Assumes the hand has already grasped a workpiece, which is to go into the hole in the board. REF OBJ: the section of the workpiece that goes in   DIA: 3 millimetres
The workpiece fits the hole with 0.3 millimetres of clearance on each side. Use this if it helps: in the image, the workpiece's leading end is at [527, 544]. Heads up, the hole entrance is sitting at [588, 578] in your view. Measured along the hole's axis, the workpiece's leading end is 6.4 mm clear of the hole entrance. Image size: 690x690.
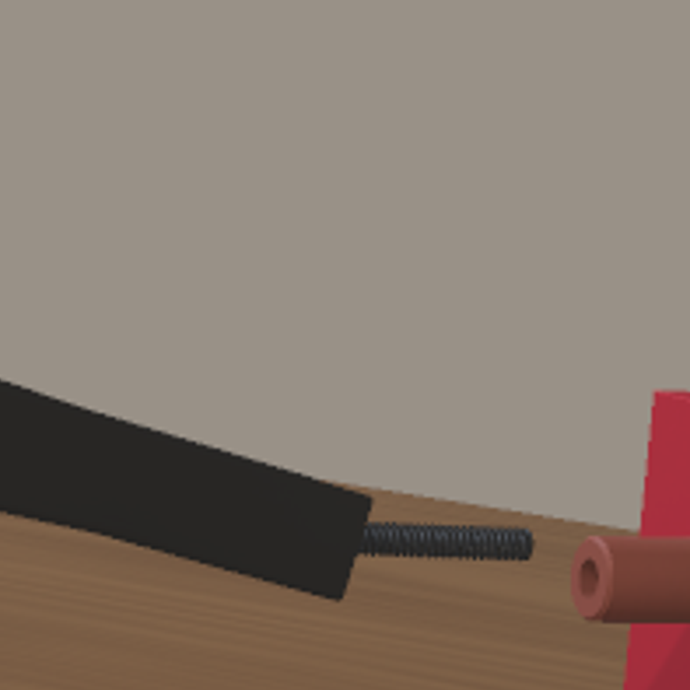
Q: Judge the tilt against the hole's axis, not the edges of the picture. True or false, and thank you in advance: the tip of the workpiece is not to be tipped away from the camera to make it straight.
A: False
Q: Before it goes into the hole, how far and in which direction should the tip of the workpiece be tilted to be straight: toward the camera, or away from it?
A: 4.0° away from the camera
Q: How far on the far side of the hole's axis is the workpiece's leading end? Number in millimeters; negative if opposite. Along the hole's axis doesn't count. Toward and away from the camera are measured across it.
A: -0.6
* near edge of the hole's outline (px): [598, 579]
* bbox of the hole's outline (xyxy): [579, 558, 598, 599]
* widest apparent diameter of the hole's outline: 41 px
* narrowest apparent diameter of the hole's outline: 19 px
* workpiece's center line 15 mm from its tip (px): [364, 538]
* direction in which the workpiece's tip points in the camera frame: [0.89, 0.04, 0.44]
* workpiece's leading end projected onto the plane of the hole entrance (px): [592, 546]
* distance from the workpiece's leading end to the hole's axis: 2.9 mm
